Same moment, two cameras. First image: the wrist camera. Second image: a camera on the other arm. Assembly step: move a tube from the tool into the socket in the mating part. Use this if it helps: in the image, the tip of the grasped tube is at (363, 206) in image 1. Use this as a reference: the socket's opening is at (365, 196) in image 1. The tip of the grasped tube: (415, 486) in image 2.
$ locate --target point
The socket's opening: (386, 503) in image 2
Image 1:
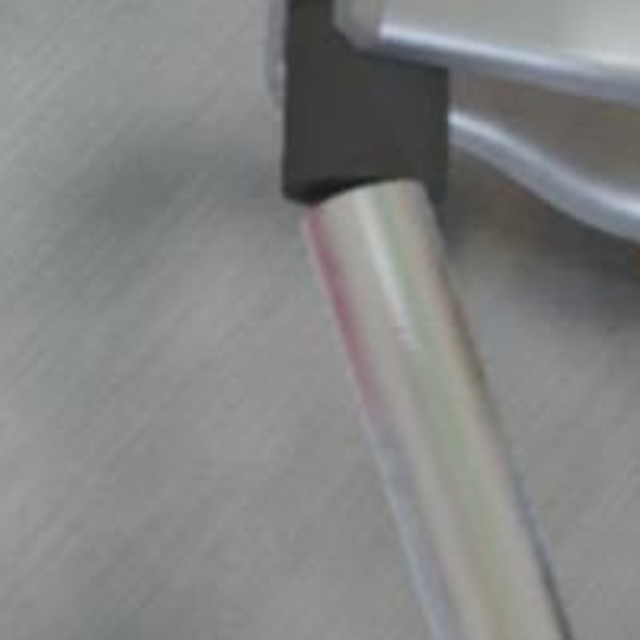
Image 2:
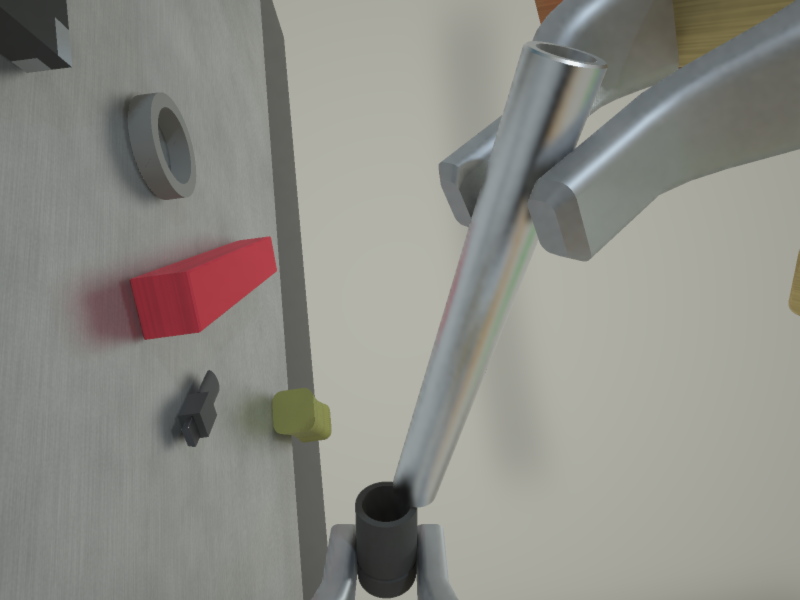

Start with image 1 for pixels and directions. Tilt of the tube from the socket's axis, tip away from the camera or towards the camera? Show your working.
If it were straight, the tube would be seen about 78° from end-on
It's seen about 74° from end-on
Its tail end leans 78 - 74 = 4° towards the camera, so its tip points away from the camera
So: away
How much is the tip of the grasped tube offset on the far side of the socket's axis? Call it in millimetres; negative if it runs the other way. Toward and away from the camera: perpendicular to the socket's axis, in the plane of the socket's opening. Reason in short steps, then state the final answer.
Image 1: tip at (363, 206), socket at (365, 196)
Image 2: tip at (415, 486), socket at (386, 503)
Let g be the gap along the axis, d the offset away from image 1's camera, and s the offset to the right in image 1
s ≈ -0.2 mm
In image 1 it looks 0.9 mm out along the axis: 0.98 g + 0.22 d = 0.9
In image 2 it looks 7.1 mm across the axis (right is positive): -0.95 d + 0.32 s = 7.1
Solving: g = 2.6 mm, d = -7.5 mm
So: -7.5
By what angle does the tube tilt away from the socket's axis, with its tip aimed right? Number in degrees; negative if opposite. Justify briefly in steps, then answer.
Tip at (363, 206)
30 mm back along its center line: (469, 528)
If it were straight, that would be at (356, 549)
The difference has a component of 112.3 px right
At about 11.86 px/mm, that's 112.3 / 11.86 = 9.5 mm
Its tail end leans asin(9.5 / 30) = 18° that way, so its tip points left
So: -18
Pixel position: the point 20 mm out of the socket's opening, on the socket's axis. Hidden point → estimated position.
(361, 410)
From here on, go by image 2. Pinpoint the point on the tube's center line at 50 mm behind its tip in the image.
(467, 337)
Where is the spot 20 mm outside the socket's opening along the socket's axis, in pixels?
(385, 434)
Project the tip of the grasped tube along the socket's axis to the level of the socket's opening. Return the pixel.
(415, 494)
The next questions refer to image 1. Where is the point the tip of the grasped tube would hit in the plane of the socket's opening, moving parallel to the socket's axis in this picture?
(363, 177)
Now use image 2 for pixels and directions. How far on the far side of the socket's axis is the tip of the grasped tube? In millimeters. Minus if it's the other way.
2.9
